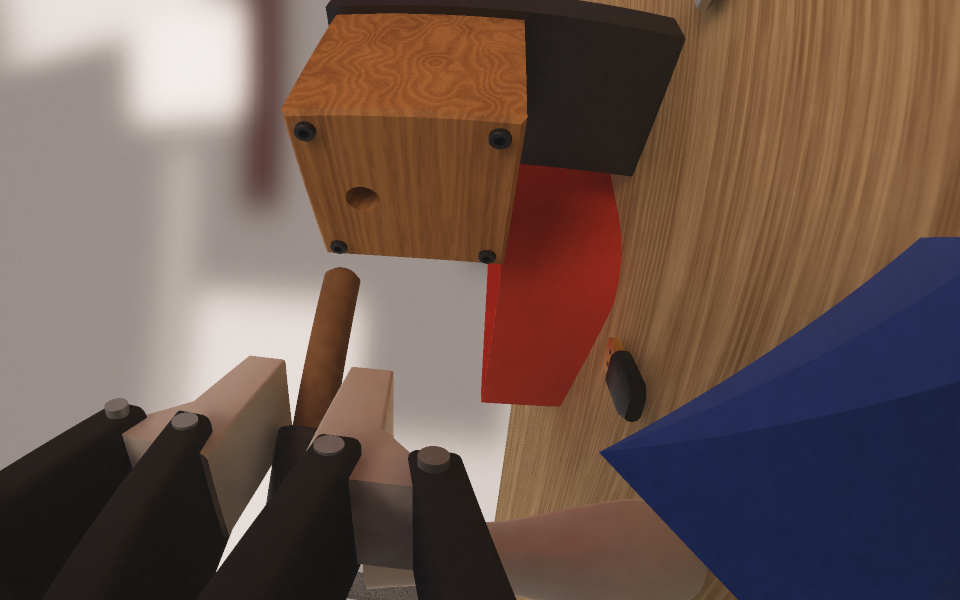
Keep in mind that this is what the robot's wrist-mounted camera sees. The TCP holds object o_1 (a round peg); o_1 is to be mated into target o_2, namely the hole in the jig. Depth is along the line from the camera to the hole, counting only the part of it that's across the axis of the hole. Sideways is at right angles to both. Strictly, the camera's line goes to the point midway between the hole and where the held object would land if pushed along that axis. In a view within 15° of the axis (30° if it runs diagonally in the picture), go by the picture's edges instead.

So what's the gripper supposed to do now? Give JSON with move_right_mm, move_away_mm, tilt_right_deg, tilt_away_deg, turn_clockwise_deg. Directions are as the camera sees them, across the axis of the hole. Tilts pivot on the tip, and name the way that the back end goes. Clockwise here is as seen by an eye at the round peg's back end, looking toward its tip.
{"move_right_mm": 0.2, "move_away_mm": 0.3, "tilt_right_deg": -1, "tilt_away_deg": 0, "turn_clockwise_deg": 0}

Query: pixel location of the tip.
[343, 274]

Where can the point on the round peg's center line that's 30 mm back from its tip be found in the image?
[319, 392]

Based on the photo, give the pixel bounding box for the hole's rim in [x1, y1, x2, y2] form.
[345, 187, 380, 210]

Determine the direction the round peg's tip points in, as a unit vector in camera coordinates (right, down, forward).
[0.05, -0.86, 0.50]

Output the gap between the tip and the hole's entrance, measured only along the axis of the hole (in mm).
24 mm

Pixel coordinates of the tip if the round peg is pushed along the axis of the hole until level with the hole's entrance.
[362, 198]
